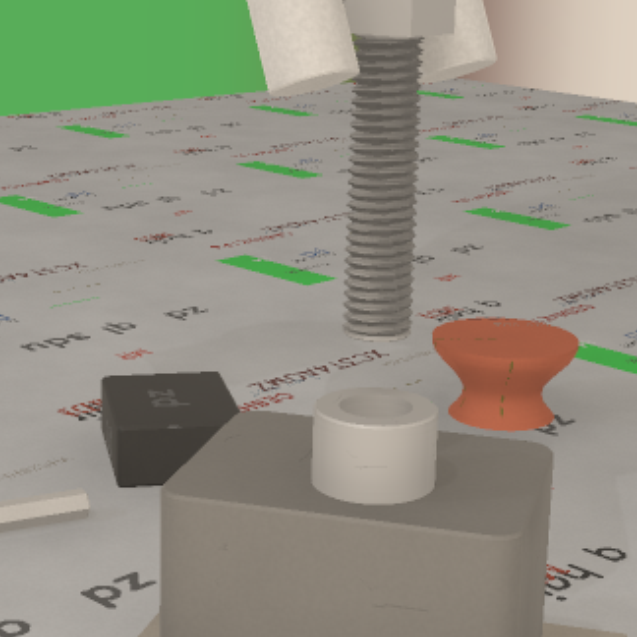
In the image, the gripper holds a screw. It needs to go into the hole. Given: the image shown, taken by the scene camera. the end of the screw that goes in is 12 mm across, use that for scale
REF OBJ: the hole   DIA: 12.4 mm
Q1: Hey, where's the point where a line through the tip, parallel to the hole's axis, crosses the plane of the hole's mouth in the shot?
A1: (374, 391)
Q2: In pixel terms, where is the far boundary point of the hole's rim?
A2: (376, 394)
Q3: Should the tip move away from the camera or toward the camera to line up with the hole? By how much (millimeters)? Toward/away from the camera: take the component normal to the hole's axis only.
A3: 7.8 mm toward
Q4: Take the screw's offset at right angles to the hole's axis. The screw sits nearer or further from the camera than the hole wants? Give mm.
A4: Further, 7.8 mm.
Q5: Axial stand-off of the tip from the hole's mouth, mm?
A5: 10.4 mm
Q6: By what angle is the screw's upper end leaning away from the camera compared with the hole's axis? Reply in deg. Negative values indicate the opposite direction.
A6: 0
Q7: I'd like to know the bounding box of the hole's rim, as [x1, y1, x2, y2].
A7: [339, 394, 412, 418]
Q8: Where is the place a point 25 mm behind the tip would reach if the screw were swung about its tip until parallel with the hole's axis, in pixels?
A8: (382, 188)
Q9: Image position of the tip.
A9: (377, 333)
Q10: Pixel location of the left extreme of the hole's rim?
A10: (339, 404)
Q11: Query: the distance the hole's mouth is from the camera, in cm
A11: 26.4 cm
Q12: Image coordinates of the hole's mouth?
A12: (375, 406)
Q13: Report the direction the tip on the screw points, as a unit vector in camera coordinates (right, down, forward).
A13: [-0.04, 0.98, 0.22]
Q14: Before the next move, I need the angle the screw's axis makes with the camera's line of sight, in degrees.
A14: 74
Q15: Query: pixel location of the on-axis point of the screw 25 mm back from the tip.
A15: (382, 188)
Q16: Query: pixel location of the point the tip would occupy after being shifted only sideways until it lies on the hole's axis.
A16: (378, 346)
